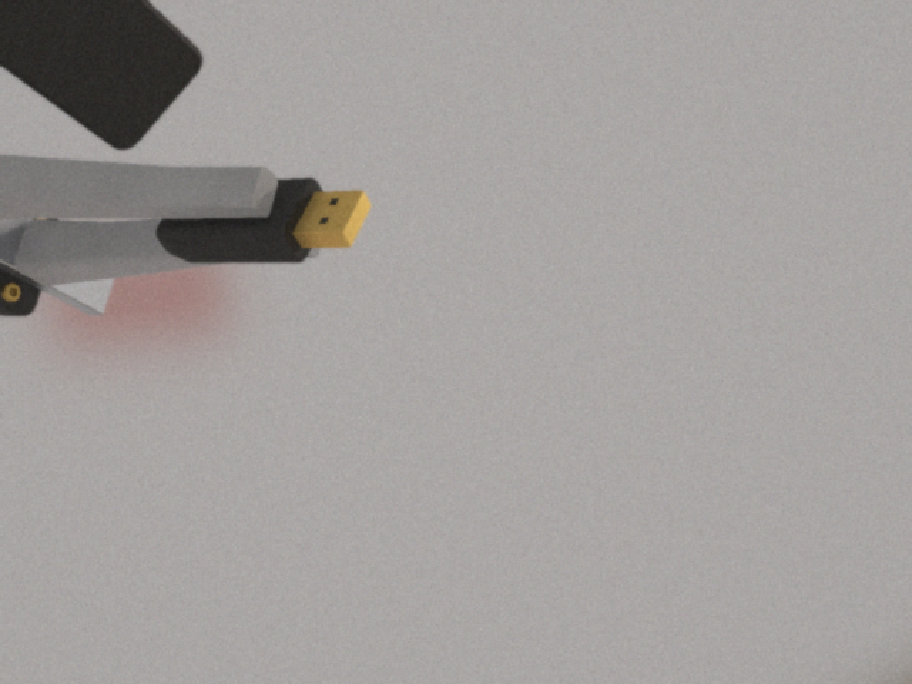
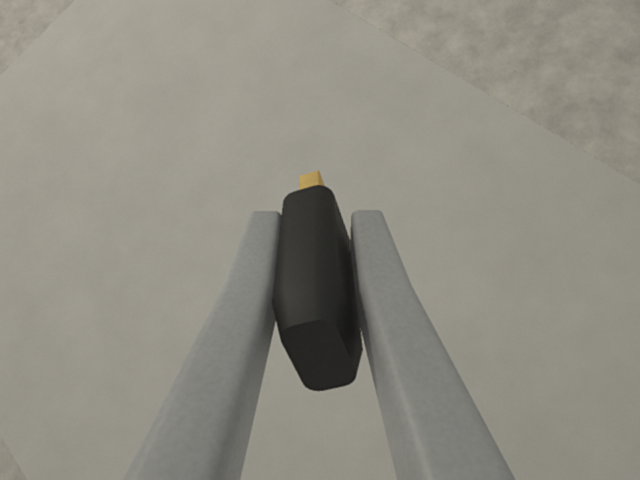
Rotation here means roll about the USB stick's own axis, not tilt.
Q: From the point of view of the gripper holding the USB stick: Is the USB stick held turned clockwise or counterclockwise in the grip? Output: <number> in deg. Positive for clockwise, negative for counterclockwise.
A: -18
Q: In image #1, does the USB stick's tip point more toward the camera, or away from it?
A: toward
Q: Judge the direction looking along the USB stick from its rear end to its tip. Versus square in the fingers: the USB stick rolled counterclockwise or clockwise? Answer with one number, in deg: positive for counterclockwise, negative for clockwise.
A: +18
